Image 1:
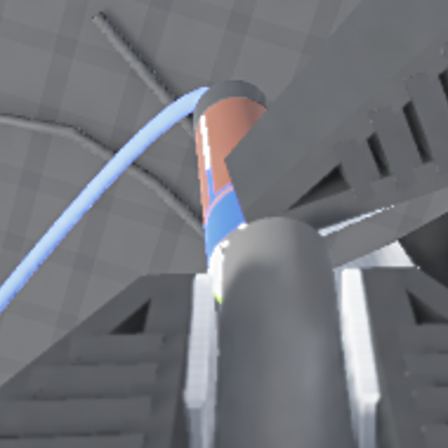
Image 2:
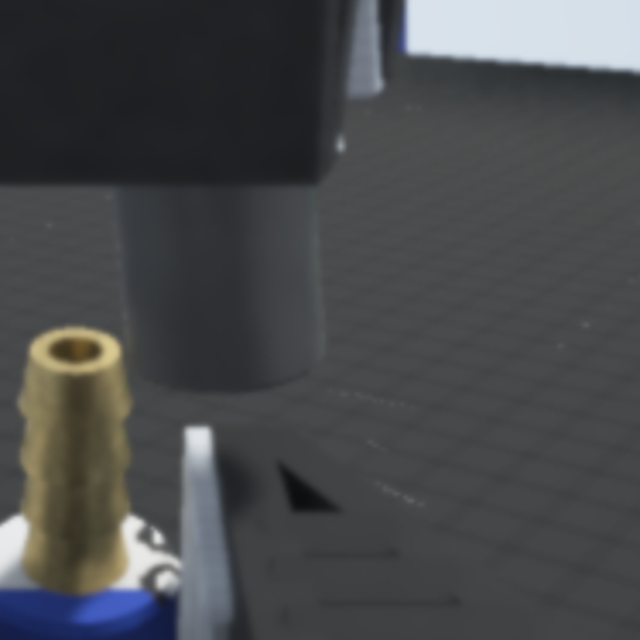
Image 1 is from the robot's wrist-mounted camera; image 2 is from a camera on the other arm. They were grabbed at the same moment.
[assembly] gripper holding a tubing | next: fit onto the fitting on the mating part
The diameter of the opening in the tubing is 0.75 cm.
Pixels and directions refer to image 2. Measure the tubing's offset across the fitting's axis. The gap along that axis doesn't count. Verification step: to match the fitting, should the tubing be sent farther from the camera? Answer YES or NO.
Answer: YES

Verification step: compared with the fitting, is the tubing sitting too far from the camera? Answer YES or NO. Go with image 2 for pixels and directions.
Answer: NO

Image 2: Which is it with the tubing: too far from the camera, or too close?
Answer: Too close to the camera, 3 mm.

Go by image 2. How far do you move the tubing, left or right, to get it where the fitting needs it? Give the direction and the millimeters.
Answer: 9 mm left

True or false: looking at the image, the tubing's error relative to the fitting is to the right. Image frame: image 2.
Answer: True

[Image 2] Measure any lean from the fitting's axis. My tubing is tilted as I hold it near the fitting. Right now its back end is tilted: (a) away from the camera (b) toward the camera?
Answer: a

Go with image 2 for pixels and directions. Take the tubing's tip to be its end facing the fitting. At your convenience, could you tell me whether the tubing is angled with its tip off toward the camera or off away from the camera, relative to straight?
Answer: Toward

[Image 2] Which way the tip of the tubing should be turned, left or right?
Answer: It should be turned to the left.

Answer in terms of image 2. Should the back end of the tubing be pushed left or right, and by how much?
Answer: Right, 6.1°
